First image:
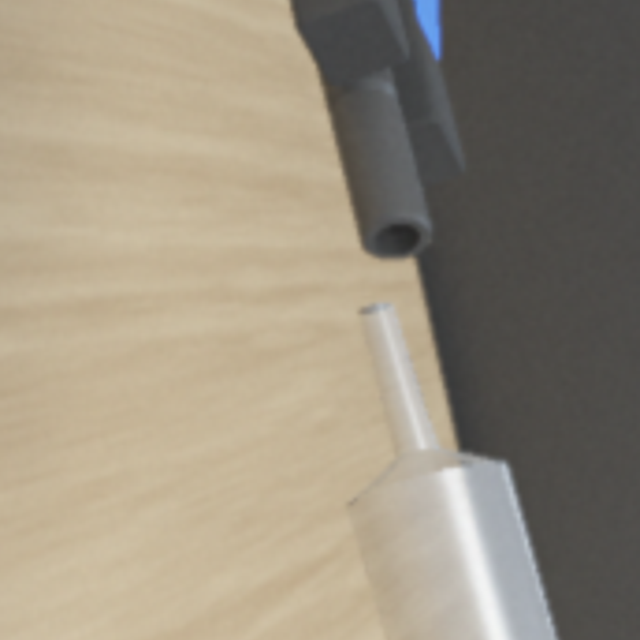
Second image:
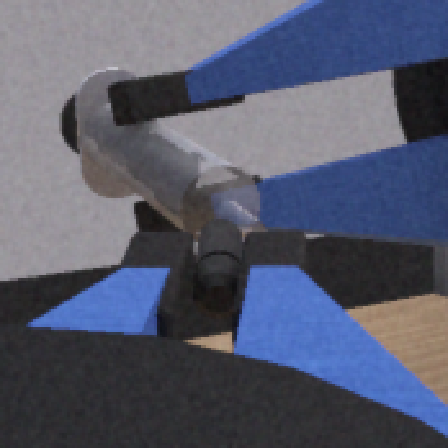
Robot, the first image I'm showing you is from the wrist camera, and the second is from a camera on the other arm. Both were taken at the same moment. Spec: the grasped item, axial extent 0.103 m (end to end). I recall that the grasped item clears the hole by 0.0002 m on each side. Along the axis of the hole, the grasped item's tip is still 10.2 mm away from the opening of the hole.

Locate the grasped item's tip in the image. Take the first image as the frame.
[374, 308]
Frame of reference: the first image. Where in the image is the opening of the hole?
[397, 239]
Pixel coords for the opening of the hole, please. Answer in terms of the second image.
[220, 239]
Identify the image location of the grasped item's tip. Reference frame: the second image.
[256, 230]
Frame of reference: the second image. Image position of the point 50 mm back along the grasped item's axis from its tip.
[163, 167]
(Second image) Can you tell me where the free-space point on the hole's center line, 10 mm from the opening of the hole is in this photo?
[221, 218]
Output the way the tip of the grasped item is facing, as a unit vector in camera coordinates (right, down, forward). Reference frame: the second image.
[0.43, 0.27, -0.86]
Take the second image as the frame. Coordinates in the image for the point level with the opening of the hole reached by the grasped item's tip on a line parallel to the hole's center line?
[257, 252]
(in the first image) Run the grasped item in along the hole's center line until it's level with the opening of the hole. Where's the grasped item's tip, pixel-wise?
[351, 213]
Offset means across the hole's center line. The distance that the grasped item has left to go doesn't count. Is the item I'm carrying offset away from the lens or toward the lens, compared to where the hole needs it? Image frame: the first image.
It's offset toward the lens.
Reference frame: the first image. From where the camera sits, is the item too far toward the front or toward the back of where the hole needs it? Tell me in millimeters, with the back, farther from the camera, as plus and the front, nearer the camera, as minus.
-5.0 mm
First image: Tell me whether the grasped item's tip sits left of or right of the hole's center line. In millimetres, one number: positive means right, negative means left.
-3.5
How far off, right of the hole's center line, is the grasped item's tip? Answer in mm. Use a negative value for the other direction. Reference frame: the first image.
-3.5
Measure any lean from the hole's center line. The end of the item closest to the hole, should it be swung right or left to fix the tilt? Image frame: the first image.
It should be swung right.
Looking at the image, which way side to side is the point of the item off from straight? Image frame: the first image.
Left
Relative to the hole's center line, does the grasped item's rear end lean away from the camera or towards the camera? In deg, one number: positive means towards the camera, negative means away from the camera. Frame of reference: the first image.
-22
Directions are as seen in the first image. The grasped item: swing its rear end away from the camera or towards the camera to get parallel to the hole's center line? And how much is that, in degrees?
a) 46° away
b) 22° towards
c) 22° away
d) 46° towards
b
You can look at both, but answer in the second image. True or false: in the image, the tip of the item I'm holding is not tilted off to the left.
True
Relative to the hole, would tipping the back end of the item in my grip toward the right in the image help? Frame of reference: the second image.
Yes
